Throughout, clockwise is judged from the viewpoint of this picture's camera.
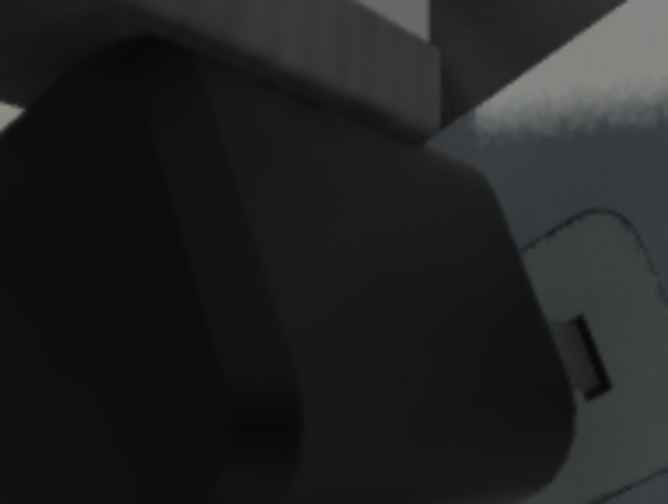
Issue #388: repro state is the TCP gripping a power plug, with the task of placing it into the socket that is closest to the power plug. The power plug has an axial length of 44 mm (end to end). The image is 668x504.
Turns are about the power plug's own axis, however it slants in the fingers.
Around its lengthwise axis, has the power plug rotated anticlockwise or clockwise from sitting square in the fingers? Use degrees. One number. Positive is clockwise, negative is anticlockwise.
-24
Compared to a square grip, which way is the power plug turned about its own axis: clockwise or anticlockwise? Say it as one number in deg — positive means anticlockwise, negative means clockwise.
24
